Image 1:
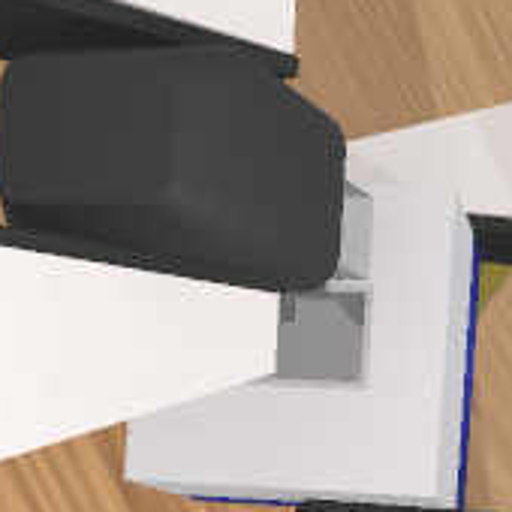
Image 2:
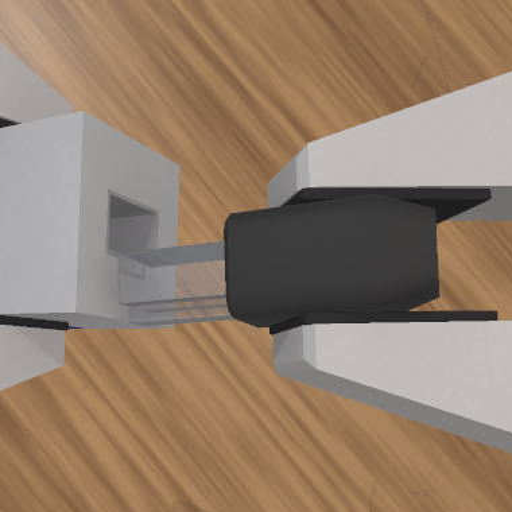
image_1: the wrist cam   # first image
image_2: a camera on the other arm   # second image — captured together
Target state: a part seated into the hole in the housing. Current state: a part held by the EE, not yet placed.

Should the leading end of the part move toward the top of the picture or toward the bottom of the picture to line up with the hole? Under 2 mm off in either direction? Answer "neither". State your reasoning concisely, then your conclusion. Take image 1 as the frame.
Tip at (304, 238), hole at (288, 334)
Gap along the axis ≈ 1.1 mm
Pushed straight in, it lands at (307, 241)
Its miss has a component of 92.3 px toward the top of the picture
Scale that way ≈ 12.04 px/mm
Offset = 92.3 / 12.04 = 7.7 mm
Answer: Down
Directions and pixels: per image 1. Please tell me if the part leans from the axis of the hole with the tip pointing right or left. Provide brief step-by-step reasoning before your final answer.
Tip at (304, 238)
30 mm back along its center line: (143, 157)
If it were straight, that would be at (211, 125)
The difference has a component of 68.8 px left
At about 15.4 px/mm, that's 68.8 / 15.4 = 4.5 mm
Its back end leans asin(4.5 / 30) = 9° that way, so its tip points right
Answer: Right
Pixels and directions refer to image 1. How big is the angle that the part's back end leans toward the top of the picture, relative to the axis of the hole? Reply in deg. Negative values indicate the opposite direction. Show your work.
Tip at (304, 238)
30 mm back along its center line: (143, 157)
If it were straight, that would be at (211, 125)
The difference has a component of 28.1 px toward the bottom of the picture
At about 15.51 px/mm, that's 28.1 / 15.51 = 1.8 mm
Its back end leans asin(1.8 / 30) = 3° that way, so its tip points toward the top of the picture
Answer: -3
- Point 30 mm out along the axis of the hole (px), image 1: (191, 250)
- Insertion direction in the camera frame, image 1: [0.12, 0.07, 0.99]
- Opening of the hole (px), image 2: (133, 230)
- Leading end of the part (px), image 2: (134, 284)
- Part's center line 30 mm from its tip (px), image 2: (364, 262)
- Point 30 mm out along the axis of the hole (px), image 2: (352, 210)
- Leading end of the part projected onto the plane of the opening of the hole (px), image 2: (127, 285)
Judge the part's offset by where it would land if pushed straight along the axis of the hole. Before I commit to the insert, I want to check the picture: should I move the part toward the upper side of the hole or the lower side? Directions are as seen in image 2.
Move it toward the upper side in the picture.
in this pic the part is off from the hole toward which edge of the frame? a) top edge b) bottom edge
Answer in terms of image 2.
b
